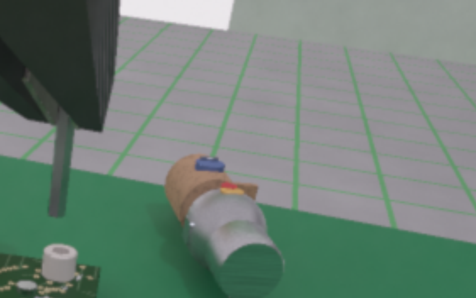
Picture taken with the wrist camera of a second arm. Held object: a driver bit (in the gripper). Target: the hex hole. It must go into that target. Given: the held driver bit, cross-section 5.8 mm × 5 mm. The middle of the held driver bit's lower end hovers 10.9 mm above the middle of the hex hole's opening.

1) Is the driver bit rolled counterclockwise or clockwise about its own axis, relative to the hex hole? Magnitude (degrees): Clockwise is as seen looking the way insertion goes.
Hard to tell from this view: probably between 23.0° clockwise and 18.0° counterclockwise. A closer look or another angle would help.
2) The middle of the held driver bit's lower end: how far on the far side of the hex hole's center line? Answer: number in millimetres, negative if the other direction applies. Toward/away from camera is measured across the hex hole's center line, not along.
1.0
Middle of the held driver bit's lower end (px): x=56, y=215
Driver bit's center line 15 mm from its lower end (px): x=61, y=165
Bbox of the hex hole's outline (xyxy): [51, 247, 69, 254]
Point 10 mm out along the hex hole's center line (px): x=64, y=219
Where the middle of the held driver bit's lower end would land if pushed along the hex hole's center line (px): x=52, y=248
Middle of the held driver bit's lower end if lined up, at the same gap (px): x=64, y=217
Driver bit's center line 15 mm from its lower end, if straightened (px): x=61, y=165
